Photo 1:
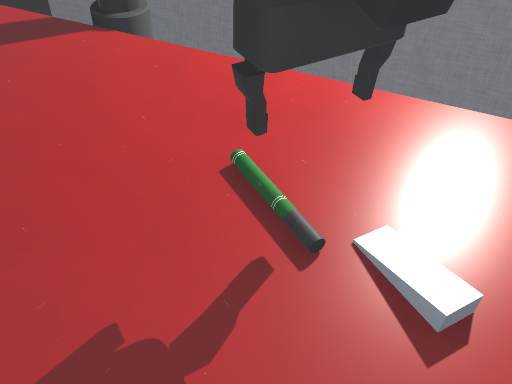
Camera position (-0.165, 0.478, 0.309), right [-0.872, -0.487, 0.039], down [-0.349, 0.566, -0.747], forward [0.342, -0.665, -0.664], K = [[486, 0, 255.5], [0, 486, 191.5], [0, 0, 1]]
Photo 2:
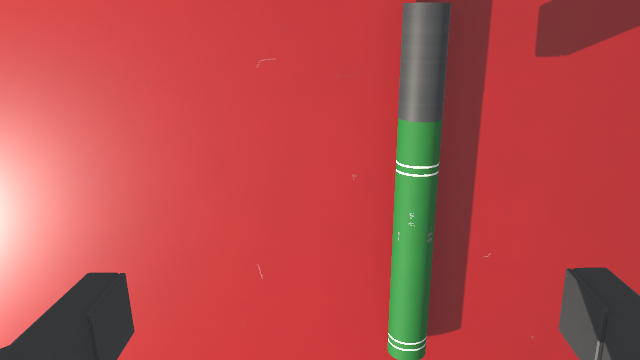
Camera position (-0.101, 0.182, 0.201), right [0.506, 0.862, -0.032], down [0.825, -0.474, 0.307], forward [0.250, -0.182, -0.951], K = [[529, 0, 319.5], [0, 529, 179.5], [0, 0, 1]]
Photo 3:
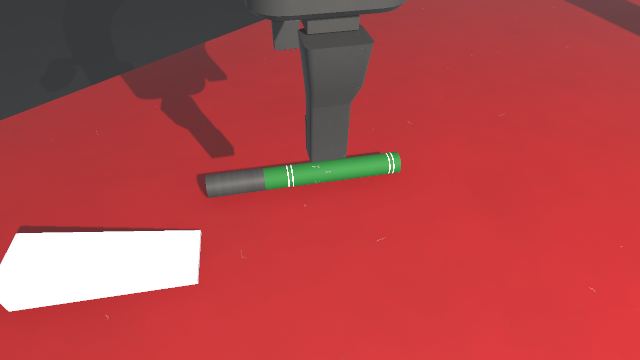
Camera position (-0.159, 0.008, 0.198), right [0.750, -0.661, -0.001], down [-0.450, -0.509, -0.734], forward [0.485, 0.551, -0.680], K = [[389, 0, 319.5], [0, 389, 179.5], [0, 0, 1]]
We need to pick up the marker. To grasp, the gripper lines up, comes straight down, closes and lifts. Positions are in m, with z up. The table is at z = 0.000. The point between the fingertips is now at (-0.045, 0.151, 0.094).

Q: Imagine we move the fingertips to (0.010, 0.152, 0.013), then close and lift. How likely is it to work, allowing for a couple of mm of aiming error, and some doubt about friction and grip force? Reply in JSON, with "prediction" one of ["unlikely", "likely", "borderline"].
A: {"prediction": "borderline"}
